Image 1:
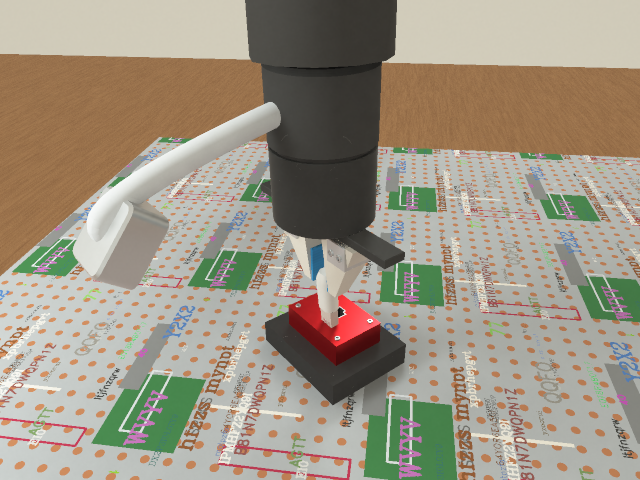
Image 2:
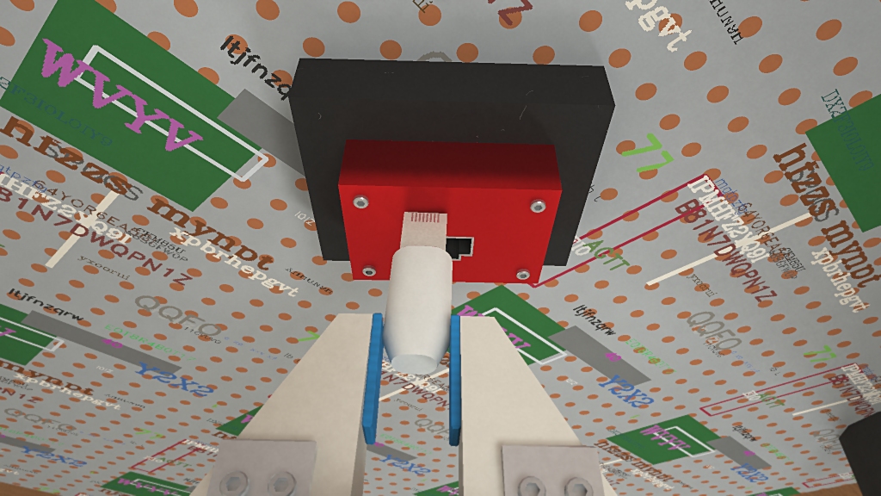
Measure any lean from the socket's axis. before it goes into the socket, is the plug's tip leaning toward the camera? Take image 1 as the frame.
no

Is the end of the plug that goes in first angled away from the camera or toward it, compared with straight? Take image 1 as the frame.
away

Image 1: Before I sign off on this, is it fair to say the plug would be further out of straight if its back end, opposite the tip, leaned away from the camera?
No

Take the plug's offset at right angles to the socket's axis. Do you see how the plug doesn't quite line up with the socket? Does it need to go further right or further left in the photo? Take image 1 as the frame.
It needs to go further right.

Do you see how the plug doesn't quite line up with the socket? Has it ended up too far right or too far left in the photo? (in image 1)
It's ended up too far left.

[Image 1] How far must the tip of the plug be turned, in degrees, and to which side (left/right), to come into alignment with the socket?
4 degrees, left

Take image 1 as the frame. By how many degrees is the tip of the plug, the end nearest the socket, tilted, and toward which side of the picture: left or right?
4° to the right

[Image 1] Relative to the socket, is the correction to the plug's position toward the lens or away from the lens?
Away from the lens

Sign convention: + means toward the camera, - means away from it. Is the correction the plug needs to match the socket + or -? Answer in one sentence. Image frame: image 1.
The correction is -.
